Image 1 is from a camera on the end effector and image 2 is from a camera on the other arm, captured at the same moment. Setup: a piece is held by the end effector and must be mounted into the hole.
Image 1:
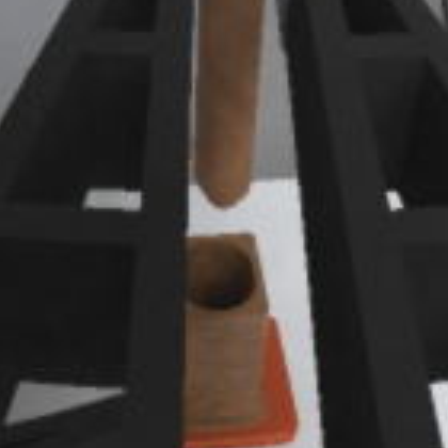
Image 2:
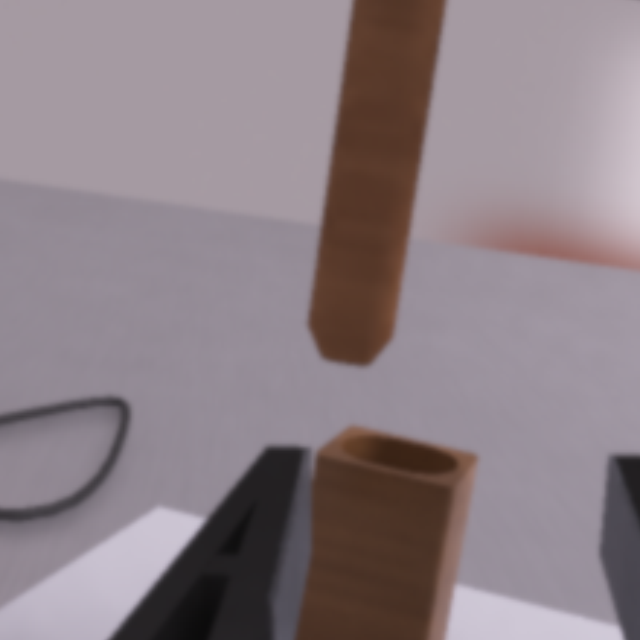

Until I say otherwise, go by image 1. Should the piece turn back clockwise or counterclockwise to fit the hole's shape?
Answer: clockwise

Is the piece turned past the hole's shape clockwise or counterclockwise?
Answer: counterclockwise

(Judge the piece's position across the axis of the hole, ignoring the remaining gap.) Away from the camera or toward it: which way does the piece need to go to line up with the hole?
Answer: toward

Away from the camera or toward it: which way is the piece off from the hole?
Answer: away
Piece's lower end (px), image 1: (220, 194)
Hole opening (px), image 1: (216, 274)
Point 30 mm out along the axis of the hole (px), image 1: (223, 157)
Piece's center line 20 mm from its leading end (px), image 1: (225, 111)
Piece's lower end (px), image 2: (345, 359)
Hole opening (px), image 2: (399, 454)
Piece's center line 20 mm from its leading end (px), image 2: (368, 211)
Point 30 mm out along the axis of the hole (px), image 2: (436, 230)
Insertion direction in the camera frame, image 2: [-0.16, 0.96, 0.22]
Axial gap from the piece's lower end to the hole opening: 10.6 mm
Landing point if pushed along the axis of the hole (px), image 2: (334, 435)
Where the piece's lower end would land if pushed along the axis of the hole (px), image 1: (218, 233)

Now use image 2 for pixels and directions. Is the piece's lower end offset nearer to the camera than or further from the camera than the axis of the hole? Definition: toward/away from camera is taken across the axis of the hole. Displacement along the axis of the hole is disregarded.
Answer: Further

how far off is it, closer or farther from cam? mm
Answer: farther, 3.9 mm
